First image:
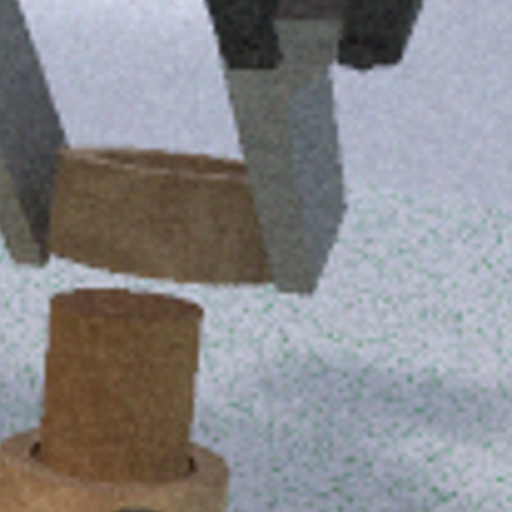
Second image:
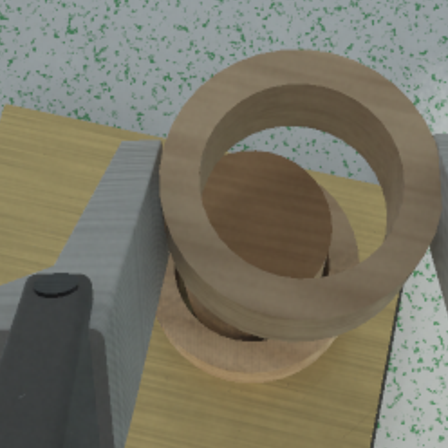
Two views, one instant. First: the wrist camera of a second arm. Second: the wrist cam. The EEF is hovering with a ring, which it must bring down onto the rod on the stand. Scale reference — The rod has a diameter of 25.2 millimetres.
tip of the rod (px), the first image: x=126, y=304
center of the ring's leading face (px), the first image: x=165, y=261
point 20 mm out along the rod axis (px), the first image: x=136, y=184
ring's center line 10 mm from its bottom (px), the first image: x=174, y=200
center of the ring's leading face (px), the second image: x=293, y=213
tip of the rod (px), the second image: x=252, y=226
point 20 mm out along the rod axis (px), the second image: x=252, y=191
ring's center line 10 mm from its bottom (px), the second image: x=298, y=192
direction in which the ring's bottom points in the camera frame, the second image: [-0.04, 0.36, 0.93]
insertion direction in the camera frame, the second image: [-0.01, 0.33, 0.95]
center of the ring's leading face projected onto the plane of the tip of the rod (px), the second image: x=291, y=226
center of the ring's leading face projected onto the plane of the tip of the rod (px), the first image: x=161, y=309
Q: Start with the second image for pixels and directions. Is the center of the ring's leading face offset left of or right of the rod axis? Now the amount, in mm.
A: 6.2 mm right
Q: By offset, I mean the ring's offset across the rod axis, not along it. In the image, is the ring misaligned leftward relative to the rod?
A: No
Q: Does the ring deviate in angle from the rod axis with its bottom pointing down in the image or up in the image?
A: down
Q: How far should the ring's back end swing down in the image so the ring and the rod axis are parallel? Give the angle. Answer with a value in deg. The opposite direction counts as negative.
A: 2
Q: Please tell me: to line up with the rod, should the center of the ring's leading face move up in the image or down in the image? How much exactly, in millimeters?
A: 0.0 mm
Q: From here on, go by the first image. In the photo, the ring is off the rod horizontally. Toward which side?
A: The right side
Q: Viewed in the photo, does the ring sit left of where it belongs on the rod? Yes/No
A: No
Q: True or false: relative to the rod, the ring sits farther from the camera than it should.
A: False
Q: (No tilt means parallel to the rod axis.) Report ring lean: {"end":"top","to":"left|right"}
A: {"end":"top","to":"right"}
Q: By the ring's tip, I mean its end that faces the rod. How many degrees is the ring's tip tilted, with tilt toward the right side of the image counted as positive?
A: -3°
